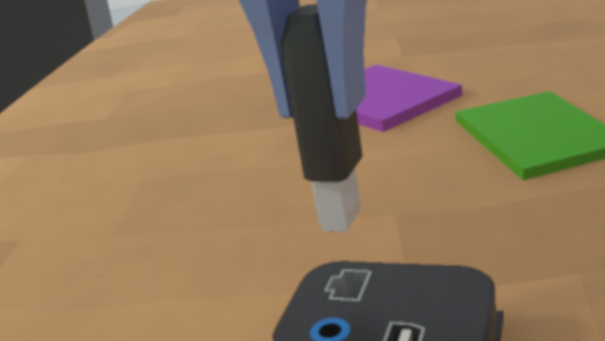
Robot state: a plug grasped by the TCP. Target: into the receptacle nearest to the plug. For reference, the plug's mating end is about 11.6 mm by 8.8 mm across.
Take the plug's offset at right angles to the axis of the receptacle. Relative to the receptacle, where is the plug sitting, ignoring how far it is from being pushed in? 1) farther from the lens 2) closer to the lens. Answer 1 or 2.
1

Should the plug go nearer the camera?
Yes
